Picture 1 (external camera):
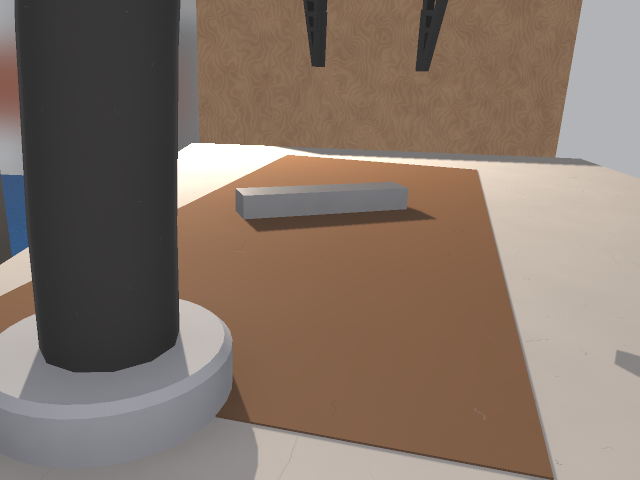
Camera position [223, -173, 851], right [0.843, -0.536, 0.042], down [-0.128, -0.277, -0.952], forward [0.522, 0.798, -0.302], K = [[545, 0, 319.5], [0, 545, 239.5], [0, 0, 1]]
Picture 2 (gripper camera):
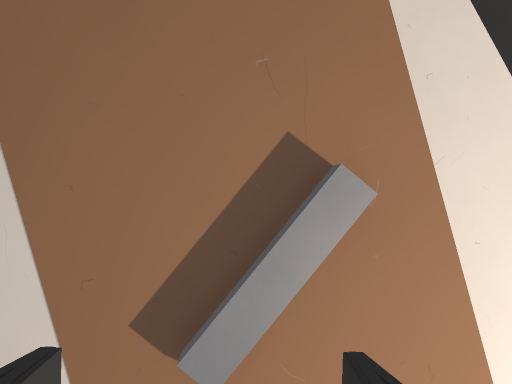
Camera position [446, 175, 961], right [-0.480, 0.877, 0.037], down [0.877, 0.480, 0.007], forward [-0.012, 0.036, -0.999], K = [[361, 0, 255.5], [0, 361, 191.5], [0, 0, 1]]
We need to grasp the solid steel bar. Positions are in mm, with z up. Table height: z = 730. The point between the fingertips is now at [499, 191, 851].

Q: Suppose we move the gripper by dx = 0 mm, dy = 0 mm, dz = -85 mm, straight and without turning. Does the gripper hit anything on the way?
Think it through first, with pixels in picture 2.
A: Path of the gripper's tip: [204, 367] to [220, 289]
Height above the table: 121 mm to 35 mm
Nothing is in the way.
Answer: No.
